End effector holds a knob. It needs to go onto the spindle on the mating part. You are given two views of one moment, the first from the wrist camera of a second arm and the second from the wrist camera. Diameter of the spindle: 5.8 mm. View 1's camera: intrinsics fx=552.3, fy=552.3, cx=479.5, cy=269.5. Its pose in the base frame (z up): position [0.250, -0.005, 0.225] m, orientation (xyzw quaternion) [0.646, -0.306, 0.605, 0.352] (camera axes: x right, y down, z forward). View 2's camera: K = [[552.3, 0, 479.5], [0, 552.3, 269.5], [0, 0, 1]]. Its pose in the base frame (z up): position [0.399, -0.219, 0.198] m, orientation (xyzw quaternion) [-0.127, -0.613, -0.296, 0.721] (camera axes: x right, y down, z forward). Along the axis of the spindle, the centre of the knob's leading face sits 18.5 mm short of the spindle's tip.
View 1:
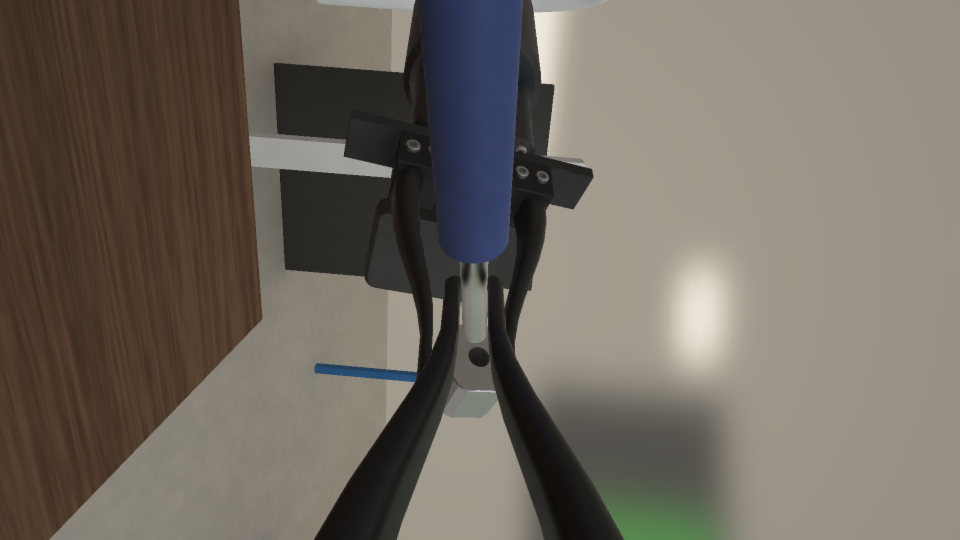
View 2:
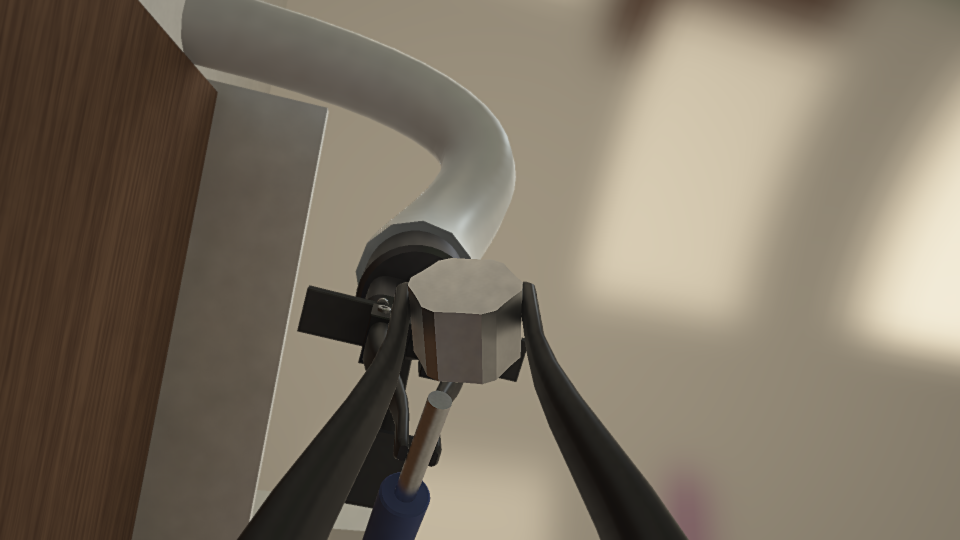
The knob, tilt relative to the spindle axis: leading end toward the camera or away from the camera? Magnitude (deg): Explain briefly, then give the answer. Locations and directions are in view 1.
Leading end at (479, 356)
10 mm back along its center line: (468, 374)
If it were straight, that would be at (479, 374)
The difference has a component of 0.4 px toward the camera
At about 3.15 px/mm, that's 0.4 / 3.15 = 0.1 mm
Its back end leans asin(0.1 / 10) = 1° that way, so its leading end points away from the camera
So: away, 1°

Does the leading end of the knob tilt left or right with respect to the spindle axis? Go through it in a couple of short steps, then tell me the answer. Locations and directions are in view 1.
Leading end at (479, 356)
10 mm back along its center line: (468, 374)
If it were straight, that would be at (479, 374)
The difference has a component of 11.0 px left
At about 3.51 px/mm, that's 11.0 / 3.51 = 3.1 mm
Its back end leans asin(3.1 / 10) = 18° that way, so its leading end points right
So: right

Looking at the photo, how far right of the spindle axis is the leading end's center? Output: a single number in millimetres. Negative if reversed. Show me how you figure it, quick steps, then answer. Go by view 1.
Leading end at (479, 356), spindle at (474, 332)
Gap along the axis ≈ 18.5 mm
Pushed straight on, it lands at (479, 318)
Its miss has a component of 4.3 px right
Scale that way ≈ 4.11 px/mm
Offset = 4.3 / 4.11 = 1.0 mm
So: 1.0

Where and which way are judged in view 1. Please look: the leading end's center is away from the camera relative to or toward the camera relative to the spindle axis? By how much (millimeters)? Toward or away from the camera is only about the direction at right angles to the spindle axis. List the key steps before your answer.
View 1: leading end at (479, 356), spindle at (474, 332)
View 2: leading end at (467, 351), spindle at (440, 399)
Let g be the gap along the axis, d the offset away from view 1's camera, and s the offset to the right in view 1
s ≈ 1.0 mm
In view 1 it looks 6.5 mm out along the axis: 0.54 g - 0.84 d + 0.01 s = 6.5
In view 2 it looks 11.2 mm out along the axis: 0.74 g - 0.66 d + 0.13 s = 11.2
Solving: g = 18.9 mm, d = 4.4 mm
So: away, 4.4 mm

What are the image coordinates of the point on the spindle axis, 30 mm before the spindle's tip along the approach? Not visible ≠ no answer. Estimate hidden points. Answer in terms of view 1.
(475, 390)

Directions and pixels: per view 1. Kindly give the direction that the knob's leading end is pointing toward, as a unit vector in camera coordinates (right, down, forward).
[0.31, -0.61, -0.73]

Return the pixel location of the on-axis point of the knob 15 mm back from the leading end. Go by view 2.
(465, 289)

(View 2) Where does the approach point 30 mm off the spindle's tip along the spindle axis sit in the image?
(479, 294)

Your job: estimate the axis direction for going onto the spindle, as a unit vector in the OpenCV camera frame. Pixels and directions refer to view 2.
[-0.30, 0.83, 0.47]

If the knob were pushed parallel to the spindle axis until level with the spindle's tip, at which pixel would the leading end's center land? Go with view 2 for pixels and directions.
(443, 413)
